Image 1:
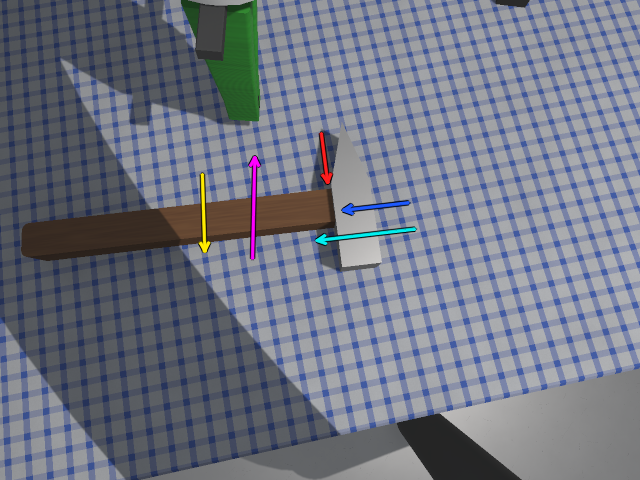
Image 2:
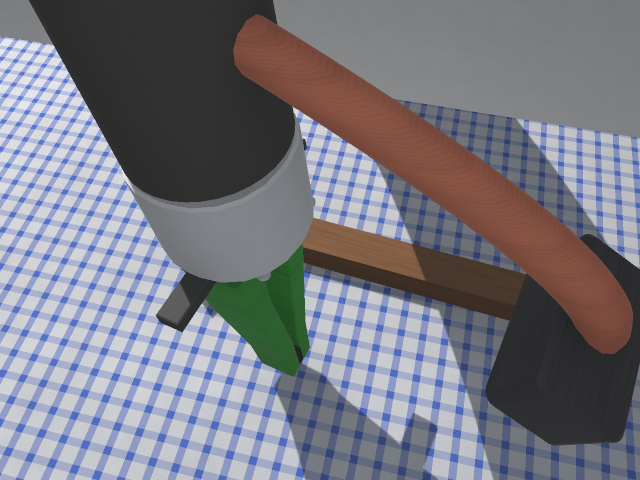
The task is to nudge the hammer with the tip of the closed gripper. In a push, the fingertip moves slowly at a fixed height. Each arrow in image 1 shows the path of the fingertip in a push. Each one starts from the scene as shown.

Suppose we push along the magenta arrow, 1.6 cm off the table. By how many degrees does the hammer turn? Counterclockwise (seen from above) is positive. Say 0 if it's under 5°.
-49

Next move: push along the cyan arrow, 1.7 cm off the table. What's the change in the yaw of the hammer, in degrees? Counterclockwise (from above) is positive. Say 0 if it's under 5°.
-35
